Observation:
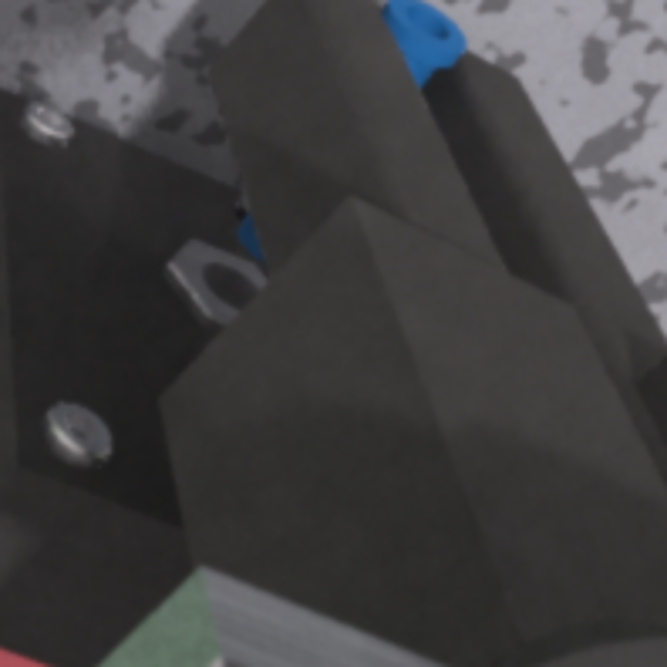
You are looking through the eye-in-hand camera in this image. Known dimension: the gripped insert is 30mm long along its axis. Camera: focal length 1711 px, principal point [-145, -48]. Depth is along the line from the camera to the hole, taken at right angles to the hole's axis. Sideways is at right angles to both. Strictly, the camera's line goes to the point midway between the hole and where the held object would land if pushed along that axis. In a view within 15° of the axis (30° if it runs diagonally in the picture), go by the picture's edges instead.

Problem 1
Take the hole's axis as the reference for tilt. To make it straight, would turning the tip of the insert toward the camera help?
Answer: Yes
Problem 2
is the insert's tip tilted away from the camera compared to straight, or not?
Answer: yes
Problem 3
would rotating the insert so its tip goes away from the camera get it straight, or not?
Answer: no
